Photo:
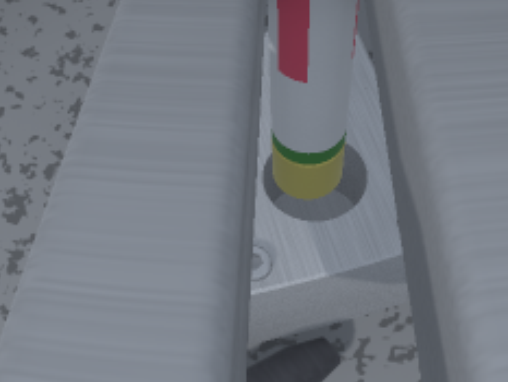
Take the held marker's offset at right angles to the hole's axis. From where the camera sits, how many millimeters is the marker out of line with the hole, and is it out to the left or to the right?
1 mm, to the left
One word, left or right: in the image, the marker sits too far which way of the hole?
left
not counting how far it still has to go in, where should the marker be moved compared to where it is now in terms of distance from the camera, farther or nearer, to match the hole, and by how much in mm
farther, 5 mm
